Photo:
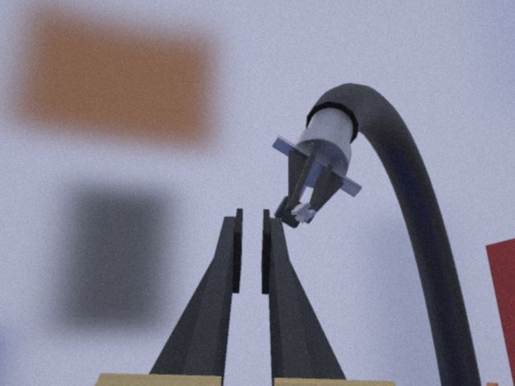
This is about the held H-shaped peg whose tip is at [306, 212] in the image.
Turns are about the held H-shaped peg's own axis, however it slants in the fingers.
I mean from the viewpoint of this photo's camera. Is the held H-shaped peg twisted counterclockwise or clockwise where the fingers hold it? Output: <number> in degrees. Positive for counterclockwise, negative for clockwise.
-19
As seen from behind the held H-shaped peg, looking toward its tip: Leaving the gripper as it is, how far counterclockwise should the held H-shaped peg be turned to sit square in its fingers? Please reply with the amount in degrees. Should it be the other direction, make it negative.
-19
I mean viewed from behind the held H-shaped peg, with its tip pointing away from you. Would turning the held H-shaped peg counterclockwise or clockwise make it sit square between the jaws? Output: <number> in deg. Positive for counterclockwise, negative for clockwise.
-19
